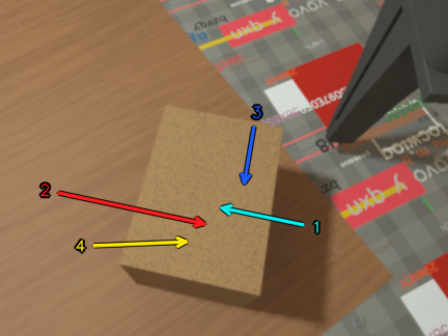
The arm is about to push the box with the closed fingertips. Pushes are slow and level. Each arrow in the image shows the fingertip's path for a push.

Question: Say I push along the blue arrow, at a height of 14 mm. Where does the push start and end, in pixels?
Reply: From (253, 127) to (244, 182)

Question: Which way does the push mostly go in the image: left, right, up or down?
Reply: down

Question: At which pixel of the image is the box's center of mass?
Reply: (205, 210)

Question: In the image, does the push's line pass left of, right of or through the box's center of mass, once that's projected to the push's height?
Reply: Right of it

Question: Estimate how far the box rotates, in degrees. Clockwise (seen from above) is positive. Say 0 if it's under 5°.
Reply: 8
